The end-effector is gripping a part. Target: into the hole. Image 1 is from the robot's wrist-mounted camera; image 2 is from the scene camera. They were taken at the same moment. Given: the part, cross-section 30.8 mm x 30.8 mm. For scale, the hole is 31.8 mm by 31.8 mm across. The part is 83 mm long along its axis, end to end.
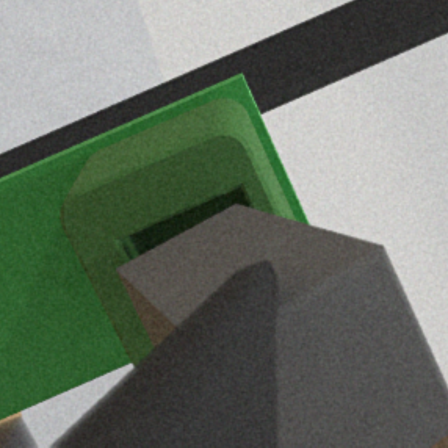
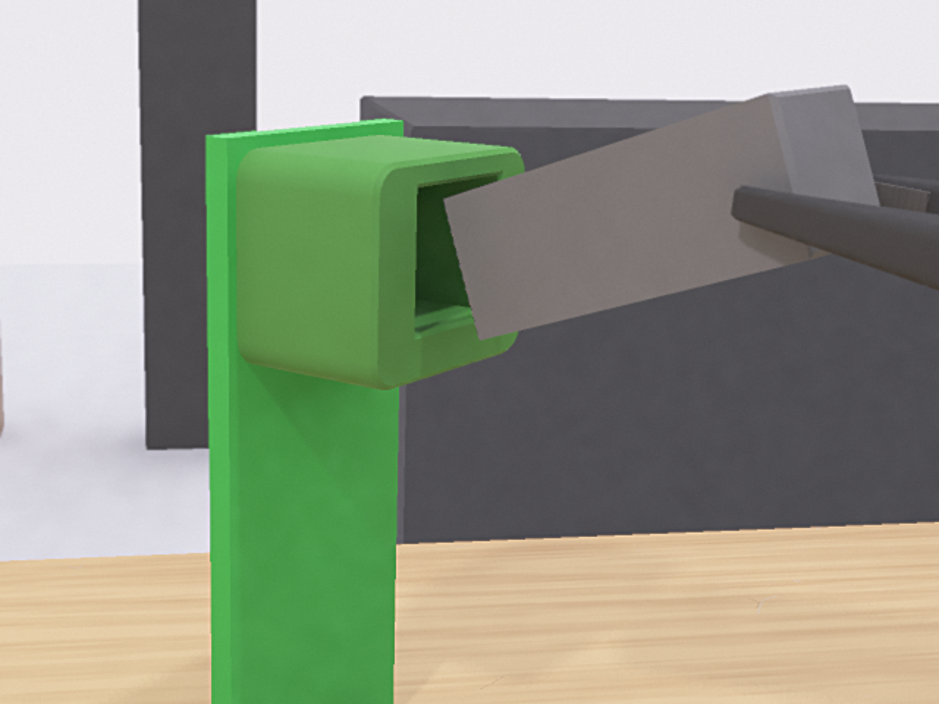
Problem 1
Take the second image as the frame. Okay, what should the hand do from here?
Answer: Swing the part's tail end 18° down in the image and 10° away from the camera, pivoting on its leading end. Move the part 1 mm up in the image and 1 mm towards the camera. Then push it straight in.
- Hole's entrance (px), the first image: (207, 271)
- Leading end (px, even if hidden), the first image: (204, 294)
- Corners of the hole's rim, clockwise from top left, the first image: (118, 241), (240, 187), (293, 301), (174, 353)
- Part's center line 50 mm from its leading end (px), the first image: (273, 342)
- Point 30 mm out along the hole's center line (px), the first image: (203, 327)
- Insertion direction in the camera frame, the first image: [-0.08, -0.17, 0.98]
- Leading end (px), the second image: (502, 261)
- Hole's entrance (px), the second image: (460, 253)
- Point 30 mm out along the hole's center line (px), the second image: (577, 269)
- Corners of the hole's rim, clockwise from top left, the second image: (419, 188), (501, 175), (496, 312), (416, 334)
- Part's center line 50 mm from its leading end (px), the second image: (690, 208)
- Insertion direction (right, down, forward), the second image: [-0.83, -0.15, 0.54]
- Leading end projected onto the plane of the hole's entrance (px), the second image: (462, 255)
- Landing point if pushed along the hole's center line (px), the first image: (206, 276)
